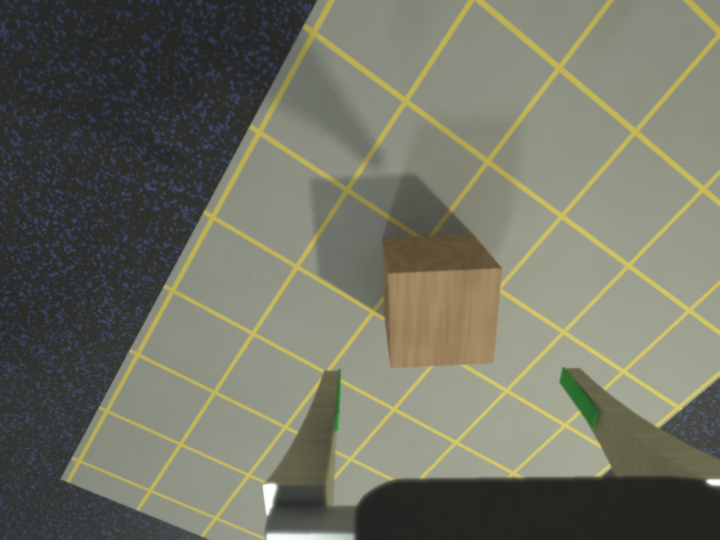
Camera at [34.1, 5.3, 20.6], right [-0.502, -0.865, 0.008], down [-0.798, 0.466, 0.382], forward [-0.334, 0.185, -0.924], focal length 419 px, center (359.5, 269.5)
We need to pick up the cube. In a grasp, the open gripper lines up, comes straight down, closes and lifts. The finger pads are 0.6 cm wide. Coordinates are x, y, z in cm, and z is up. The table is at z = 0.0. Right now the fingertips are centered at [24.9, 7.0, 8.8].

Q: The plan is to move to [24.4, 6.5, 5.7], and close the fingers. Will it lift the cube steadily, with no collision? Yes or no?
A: No
